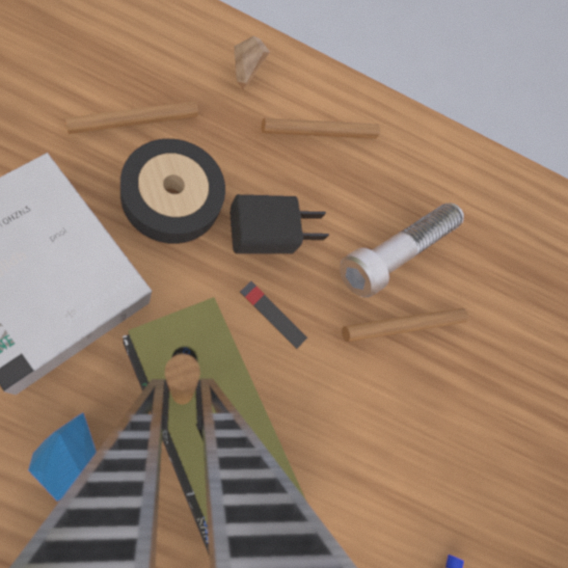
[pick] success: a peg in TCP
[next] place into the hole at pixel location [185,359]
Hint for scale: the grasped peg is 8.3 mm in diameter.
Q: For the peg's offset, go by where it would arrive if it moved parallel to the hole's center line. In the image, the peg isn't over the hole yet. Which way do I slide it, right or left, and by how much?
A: Right, 1.3 mm

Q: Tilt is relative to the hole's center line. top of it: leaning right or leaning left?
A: left

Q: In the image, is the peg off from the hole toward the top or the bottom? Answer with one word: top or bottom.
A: bottom

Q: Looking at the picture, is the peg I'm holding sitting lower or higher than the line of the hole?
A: lower
